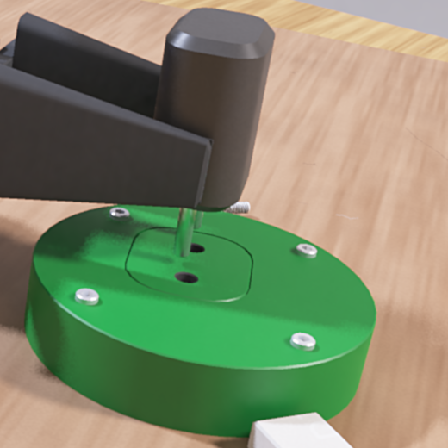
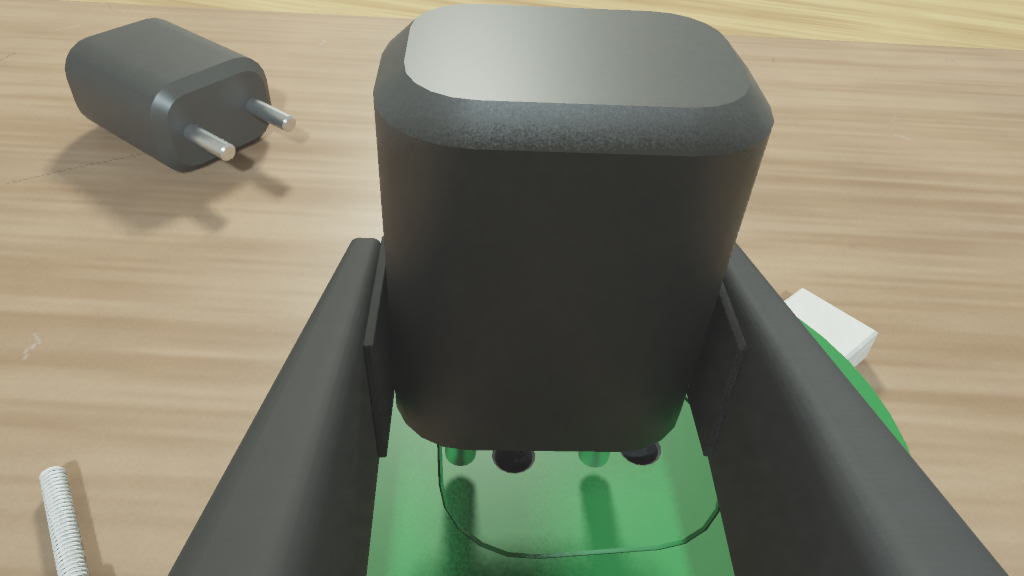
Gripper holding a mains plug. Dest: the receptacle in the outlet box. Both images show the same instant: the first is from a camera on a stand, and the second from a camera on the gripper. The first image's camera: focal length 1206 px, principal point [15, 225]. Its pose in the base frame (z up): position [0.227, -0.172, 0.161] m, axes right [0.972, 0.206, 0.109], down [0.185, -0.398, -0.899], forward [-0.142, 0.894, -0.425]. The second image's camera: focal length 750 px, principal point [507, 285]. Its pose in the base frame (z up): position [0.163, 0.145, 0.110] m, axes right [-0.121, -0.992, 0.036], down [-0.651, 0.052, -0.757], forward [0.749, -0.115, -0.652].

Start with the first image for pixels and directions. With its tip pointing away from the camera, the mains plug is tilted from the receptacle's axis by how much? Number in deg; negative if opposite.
0.8

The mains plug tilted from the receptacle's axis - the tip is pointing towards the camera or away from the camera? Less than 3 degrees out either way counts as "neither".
neither

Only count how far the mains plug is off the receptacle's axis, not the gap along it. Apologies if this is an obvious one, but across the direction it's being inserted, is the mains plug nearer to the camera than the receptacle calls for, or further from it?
further

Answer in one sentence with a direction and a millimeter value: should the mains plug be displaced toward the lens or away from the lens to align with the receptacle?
It should be displaced 8 mm toward the lens.

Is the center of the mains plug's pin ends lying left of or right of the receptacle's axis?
left

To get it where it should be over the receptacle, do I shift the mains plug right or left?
right

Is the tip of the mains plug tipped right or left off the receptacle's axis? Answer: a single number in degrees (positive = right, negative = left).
1.0

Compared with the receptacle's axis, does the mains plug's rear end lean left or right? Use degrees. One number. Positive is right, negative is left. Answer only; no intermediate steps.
-1.0

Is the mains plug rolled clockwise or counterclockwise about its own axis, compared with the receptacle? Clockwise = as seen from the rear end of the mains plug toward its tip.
clockwise

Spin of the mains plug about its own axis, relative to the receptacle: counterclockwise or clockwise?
clockwise
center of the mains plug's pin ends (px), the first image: [186, 240]
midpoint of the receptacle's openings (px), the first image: [190, 262]
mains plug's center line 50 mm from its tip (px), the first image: [216, 65]
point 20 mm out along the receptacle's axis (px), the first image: [203, 194]
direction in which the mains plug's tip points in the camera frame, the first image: [-0.09, 0.90, 0.43]
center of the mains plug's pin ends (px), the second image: [527, 456]
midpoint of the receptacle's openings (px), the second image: [577, 451]
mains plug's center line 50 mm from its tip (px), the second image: [561, 155]
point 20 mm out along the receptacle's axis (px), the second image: [591, 358]
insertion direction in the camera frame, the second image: [-0.04, 0.76, 0.65]
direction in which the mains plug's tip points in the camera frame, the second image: [-0.05, 0.75, 0.66]
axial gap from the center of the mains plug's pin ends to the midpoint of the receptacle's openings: 3 mm
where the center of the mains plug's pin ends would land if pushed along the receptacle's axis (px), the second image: [526, 466]
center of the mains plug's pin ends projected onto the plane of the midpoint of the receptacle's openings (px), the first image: [185, 248]
